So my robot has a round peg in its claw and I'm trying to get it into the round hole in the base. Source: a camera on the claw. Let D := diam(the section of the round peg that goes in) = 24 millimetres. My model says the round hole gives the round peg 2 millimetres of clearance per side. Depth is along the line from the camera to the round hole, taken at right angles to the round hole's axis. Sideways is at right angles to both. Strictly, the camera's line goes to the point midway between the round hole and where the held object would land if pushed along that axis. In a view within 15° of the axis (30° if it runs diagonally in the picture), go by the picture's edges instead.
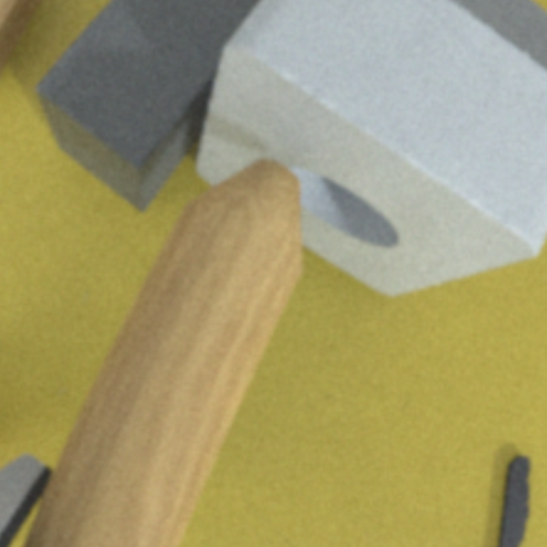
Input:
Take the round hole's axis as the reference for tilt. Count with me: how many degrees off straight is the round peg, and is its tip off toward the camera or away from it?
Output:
4 degrees, away from the camera.

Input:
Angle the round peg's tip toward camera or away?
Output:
toward

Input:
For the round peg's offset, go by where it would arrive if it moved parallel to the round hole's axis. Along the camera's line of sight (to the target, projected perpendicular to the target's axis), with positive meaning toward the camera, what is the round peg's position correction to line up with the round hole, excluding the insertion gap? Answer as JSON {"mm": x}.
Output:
{"mm": -11}

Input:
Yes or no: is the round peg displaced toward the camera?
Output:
Yes

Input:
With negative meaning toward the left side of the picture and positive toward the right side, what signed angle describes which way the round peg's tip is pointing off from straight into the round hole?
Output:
-4°

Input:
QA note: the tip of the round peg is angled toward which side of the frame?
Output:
Left
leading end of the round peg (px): (278,172)
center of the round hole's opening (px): (338,208)
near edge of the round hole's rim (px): (352,192)
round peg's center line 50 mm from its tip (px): (154,420)
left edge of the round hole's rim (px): (279,171)
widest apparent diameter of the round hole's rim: 138 px
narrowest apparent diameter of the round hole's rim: 40 px
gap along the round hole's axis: 4 mm
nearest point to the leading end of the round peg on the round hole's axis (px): (329,223)
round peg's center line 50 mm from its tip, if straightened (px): (138,410)
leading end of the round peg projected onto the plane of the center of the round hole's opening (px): (288,157)
